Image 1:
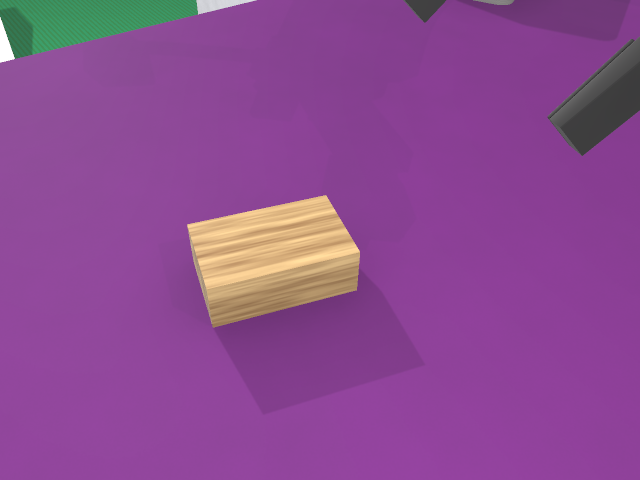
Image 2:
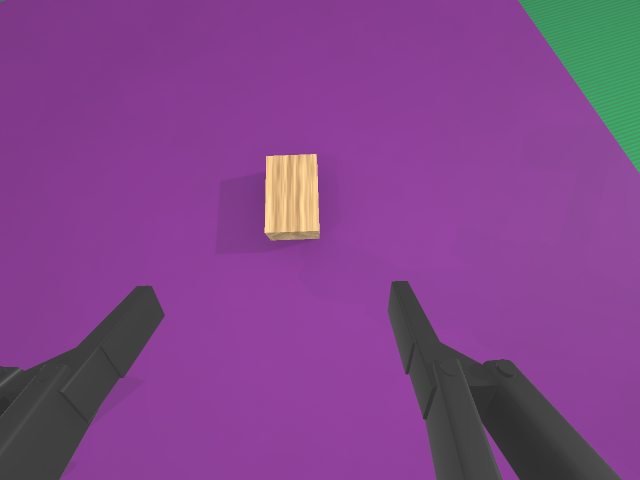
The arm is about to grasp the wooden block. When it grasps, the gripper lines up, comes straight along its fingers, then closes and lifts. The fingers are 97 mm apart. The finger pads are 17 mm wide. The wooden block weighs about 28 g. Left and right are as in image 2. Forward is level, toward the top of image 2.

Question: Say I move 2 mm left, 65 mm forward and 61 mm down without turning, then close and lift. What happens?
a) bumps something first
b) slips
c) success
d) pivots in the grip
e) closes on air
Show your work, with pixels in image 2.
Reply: Open fingertips: (222, 208) and (361, 205)
Their height above the table: 22 mm
Way in: clear.
The fingers overlap it by 7 mm from their tips.
Width at the pads: 37 mm
Once gripped, the pads press on it head-on.
Weight: about 28 g
Center of mass: (293, 197)
The pads can hold that.
Answer: c

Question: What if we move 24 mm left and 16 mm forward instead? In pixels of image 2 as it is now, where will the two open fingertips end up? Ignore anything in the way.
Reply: (109, 263) and (330, 258)

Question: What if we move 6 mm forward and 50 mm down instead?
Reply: (209, 294) and (370, 291)

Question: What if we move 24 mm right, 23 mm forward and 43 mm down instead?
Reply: (248, 262) and (411, 259)

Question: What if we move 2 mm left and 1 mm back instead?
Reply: (153, 304) and (383, 300)
